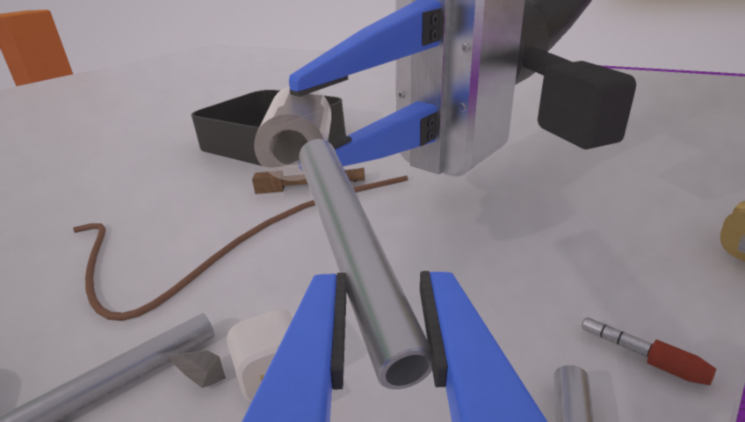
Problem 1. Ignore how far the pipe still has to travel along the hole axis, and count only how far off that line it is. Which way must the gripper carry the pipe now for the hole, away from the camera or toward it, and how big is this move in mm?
Away from the camera, 7 mm.
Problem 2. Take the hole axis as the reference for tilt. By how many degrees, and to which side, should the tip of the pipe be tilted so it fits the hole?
16° to the right
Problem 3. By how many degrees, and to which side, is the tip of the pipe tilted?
16° to the left
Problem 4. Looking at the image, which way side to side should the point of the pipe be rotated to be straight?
Right
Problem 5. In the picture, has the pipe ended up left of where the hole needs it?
No
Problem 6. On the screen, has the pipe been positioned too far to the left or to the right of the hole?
It has been positioned too far to the right.
